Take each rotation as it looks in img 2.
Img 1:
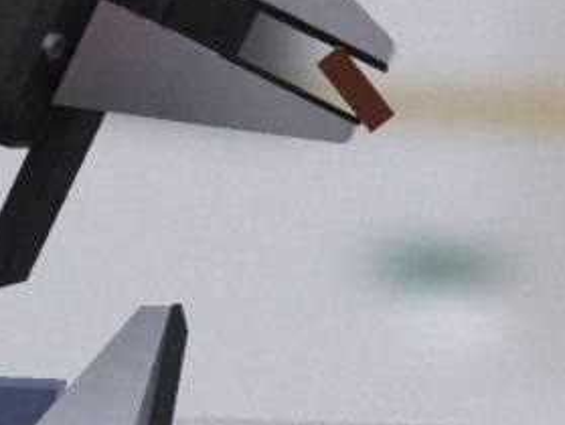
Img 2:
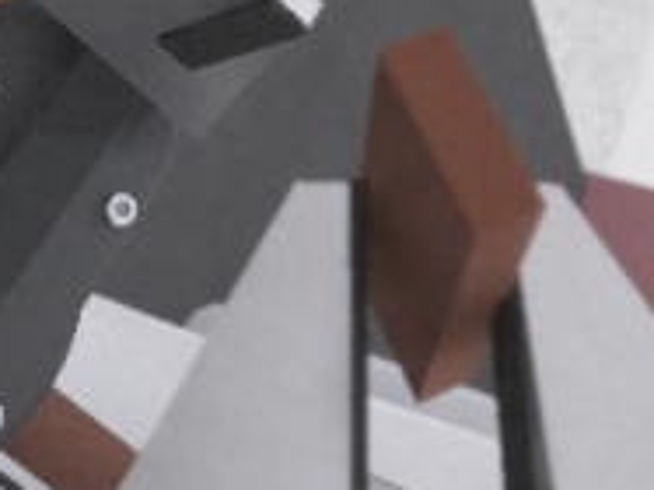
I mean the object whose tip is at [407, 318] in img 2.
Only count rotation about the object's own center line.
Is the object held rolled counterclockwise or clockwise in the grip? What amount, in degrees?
counterclockwise, 25°

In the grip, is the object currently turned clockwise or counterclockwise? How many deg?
counterclockwise, 25°
